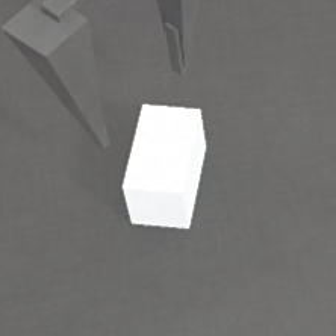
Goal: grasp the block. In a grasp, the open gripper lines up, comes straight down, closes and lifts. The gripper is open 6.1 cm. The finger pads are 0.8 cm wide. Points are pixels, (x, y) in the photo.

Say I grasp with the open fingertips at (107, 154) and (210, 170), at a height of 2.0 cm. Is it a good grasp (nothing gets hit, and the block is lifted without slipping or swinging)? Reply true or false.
true
